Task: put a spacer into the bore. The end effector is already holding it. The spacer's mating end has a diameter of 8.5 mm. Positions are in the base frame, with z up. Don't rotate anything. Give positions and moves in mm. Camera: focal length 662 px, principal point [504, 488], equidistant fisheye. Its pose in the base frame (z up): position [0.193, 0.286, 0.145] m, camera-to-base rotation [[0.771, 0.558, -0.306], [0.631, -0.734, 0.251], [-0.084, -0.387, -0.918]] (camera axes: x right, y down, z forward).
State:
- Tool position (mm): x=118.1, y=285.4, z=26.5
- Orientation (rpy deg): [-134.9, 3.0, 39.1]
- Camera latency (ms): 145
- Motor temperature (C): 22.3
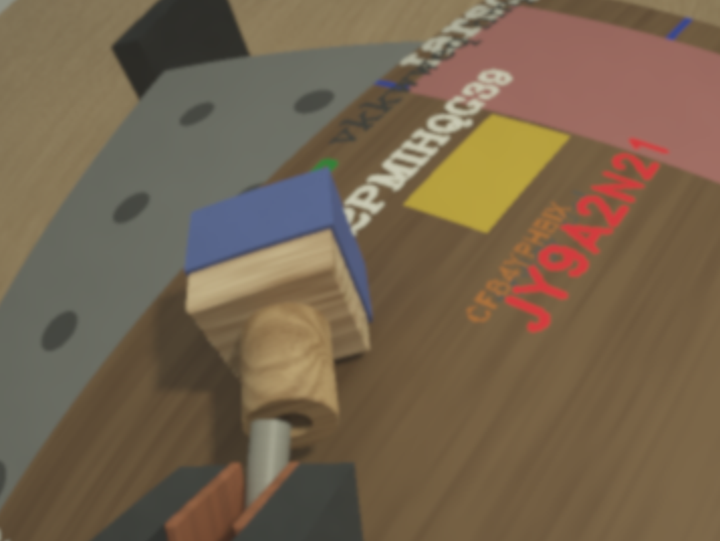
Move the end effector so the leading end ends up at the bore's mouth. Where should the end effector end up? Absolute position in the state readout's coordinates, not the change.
x=116.1, y=289.2, z=18.7
